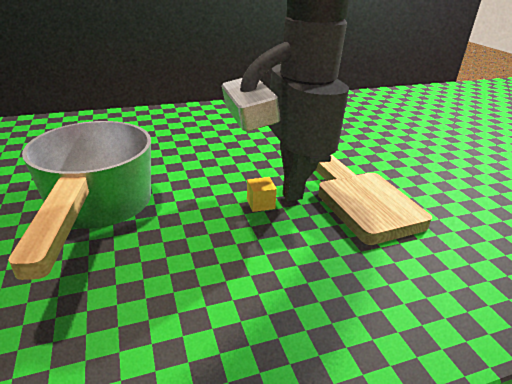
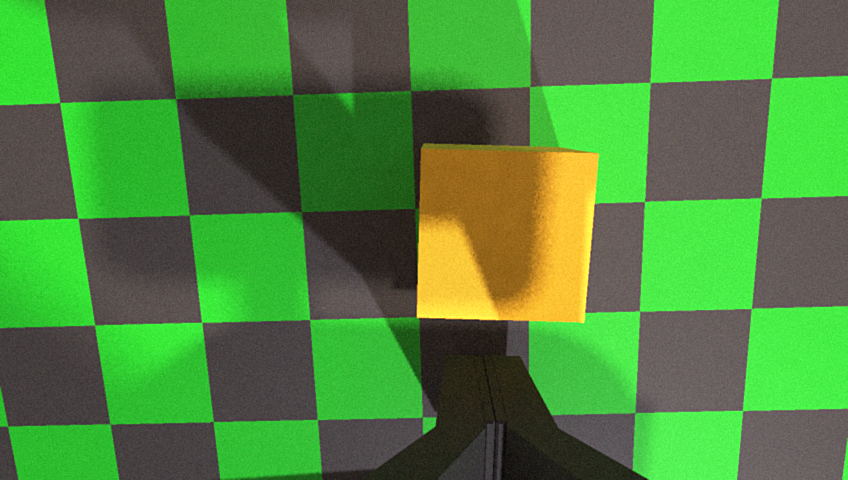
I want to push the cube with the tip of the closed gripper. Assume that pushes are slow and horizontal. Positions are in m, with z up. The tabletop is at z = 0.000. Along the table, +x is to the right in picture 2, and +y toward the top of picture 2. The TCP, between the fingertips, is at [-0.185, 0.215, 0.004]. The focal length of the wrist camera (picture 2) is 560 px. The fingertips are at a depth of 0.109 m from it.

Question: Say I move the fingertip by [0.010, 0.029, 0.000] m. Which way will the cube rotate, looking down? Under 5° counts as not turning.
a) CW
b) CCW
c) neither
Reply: b

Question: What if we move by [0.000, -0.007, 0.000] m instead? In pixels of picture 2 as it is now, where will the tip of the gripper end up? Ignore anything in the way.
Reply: [480, 429]

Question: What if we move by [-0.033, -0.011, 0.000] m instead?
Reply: [314, 448]
